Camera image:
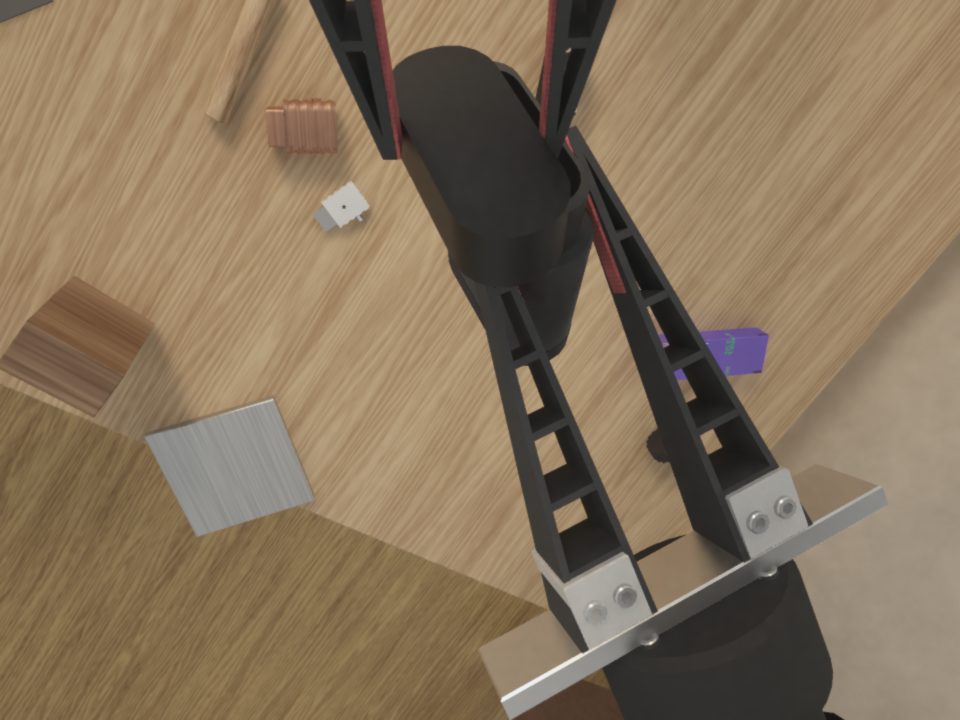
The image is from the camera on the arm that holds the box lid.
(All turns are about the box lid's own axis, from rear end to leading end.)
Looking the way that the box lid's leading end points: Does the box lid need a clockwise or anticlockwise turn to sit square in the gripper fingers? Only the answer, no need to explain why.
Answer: Clockwise

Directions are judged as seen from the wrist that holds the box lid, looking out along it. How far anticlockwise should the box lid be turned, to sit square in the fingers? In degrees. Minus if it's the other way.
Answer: -23
